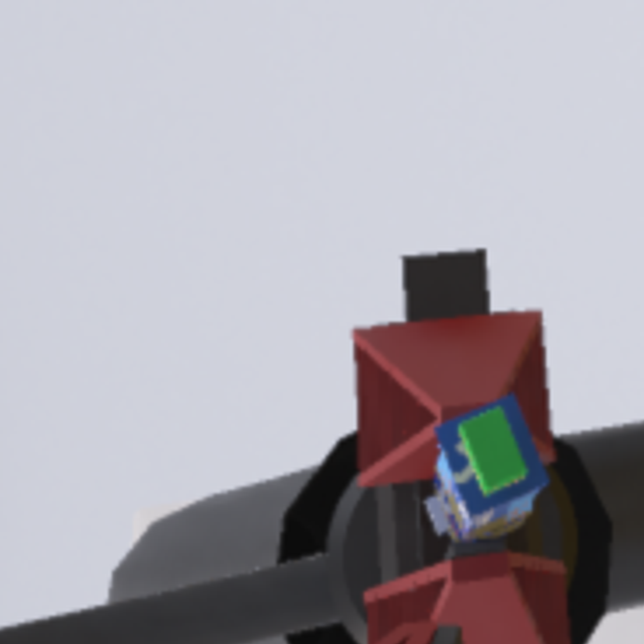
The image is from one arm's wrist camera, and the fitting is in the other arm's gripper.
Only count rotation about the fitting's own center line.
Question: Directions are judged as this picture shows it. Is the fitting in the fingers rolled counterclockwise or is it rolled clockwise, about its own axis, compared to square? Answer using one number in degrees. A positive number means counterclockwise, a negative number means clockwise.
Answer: 17
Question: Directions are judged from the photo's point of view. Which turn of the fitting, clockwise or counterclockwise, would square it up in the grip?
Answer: clockwise
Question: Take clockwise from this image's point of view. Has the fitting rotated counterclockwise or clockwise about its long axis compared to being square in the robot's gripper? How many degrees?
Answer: counterclockwise, 17°
